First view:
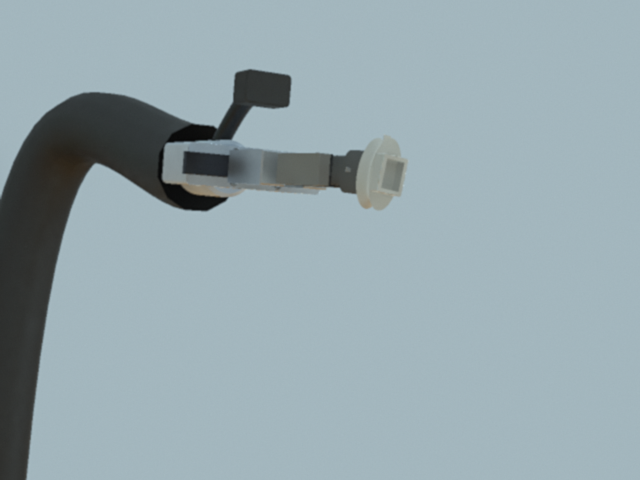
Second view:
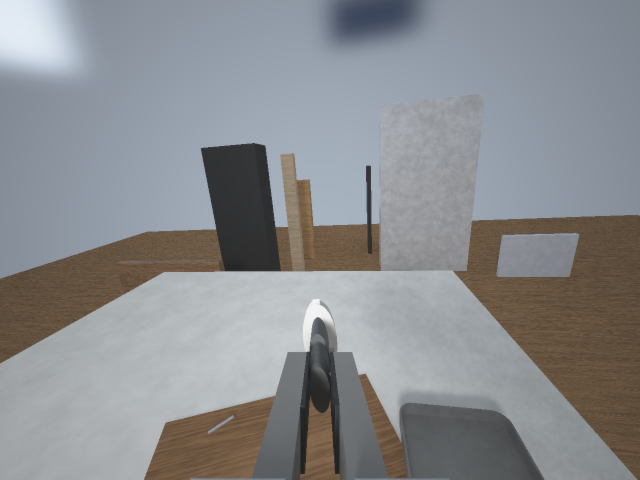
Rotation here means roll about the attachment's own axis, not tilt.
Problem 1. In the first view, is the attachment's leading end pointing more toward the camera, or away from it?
Toward
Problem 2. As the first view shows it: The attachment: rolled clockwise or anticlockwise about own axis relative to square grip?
Clockwise
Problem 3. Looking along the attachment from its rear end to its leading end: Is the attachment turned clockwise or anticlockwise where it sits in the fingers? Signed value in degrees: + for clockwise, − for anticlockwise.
-7
